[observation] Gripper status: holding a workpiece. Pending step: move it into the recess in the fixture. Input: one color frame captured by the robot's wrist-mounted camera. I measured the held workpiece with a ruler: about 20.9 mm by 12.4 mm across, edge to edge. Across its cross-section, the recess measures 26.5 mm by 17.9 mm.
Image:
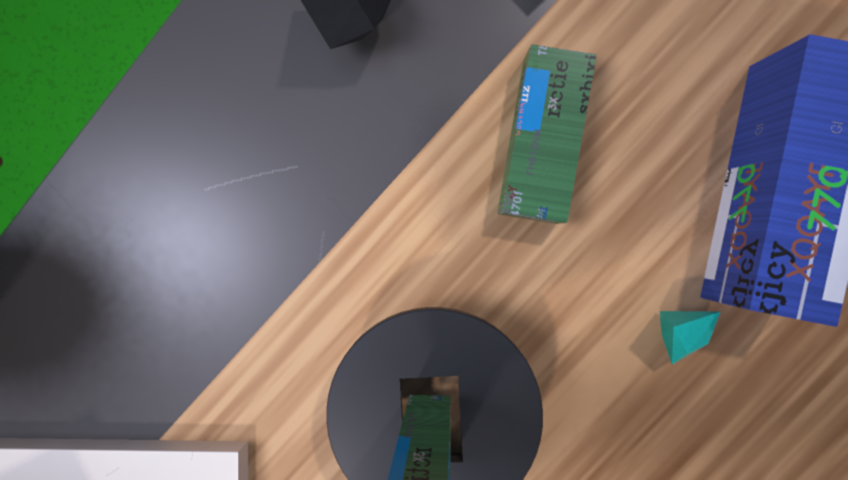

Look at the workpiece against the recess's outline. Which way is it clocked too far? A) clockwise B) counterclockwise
A

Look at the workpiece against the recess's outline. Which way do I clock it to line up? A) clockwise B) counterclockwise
B

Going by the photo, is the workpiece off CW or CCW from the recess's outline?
It's off 3.1° CW.

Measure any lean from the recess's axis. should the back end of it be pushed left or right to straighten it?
right

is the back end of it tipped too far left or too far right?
left

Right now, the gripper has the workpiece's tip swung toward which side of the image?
Right

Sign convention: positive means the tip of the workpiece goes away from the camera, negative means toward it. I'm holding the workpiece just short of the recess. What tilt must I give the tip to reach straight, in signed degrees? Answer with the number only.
1.9

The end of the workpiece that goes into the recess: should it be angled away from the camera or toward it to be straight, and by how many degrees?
Away from the camera, 1.9°

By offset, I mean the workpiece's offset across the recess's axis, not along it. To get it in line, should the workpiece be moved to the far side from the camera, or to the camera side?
To the camera side, 2.3 mm.
